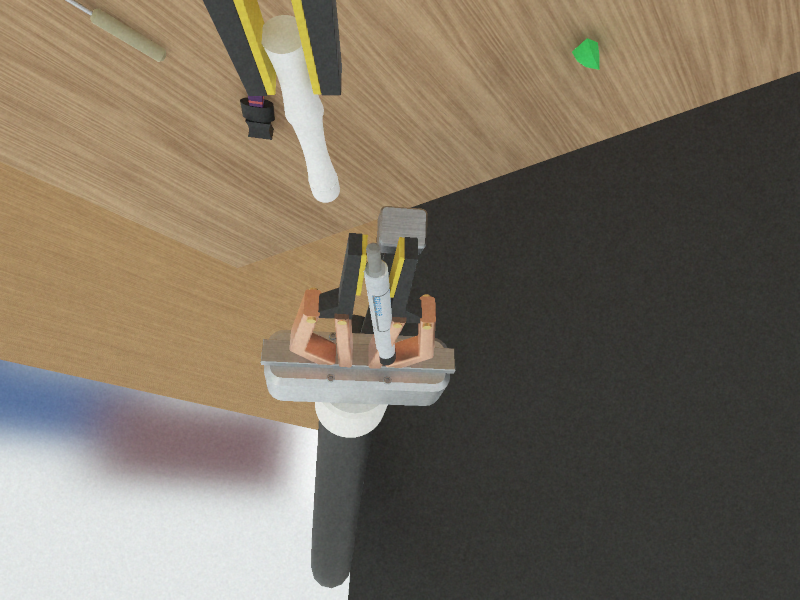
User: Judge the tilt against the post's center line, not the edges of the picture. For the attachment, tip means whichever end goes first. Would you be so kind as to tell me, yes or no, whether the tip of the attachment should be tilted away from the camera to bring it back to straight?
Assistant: No
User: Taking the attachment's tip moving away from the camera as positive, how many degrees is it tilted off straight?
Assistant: 11°
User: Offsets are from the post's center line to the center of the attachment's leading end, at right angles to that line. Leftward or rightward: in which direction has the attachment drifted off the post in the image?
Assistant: Leftward
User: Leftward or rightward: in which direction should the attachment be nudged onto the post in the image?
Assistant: Rightward
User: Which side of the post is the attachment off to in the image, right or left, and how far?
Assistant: Left, 14 mm
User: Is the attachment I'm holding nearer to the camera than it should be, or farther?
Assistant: It's farther than it should be.
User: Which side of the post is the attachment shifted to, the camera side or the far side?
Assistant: The far side, 25 mm.
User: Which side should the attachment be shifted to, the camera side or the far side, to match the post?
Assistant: The camera side, 25 mm.
